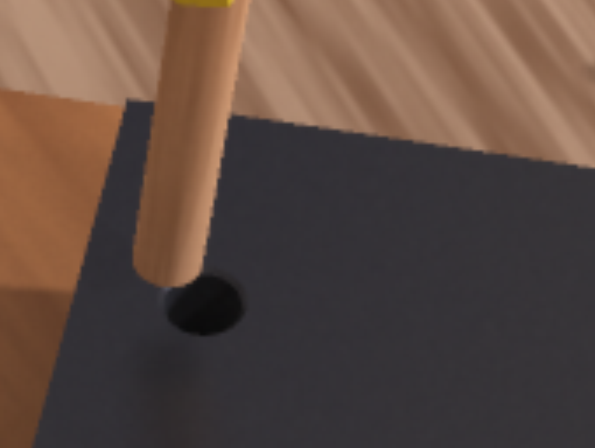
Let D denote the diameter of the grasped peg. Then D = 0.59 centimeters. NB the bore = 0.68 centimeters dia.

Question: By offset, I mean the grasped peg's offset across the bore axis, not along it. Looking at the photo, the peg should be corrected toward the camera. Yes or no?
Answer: No

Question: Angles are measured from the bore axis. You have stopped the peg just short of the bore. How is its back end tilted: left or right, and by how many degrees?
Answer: Right, 5°

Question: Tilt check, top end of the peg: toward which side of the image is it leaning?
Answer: Right

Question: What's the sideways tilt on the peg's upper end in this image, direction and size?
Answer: Right, 5°

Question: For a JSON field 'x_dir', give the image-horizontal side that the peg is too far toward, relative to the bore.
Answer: left

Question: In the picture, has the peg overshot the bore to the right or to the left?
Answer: It has overshot to the left.

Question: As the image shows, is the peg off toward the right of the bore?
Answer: No
